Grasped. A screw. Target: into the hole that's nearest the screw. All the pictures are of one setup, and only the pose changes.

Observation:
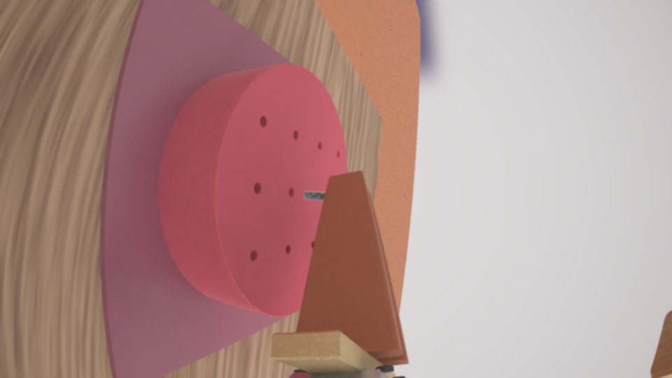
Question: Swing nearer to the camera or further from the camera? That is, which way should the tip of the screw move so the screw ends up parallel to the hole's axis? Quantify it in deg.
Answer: further, 2°
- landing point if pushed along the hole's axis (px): [292, 194]
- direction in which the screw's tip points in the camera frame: [-0.94, -0.06, 0.35]

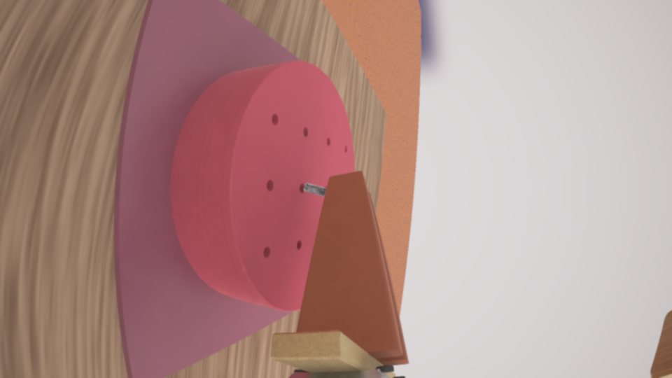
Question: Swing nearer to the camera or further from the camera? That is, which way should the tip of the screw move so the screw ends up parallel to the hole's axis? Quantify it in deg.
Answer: nearer, 4°
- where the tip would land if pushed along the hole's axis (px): [301, 186]
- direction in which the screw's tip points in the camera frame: [-0.87, -0.23, 0.44]

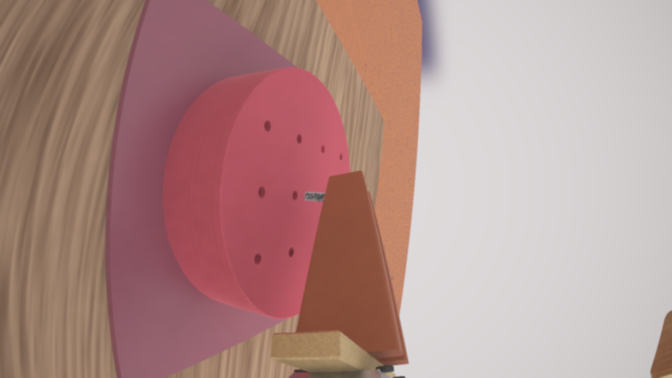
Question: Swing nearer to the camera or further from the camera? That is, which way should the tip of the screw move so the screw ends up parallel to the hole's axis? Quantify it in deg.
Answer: 0°
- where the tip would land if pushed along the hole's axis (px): [295, 195]
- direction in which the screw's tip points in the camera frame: [-0.92, -0.05, 0.39]
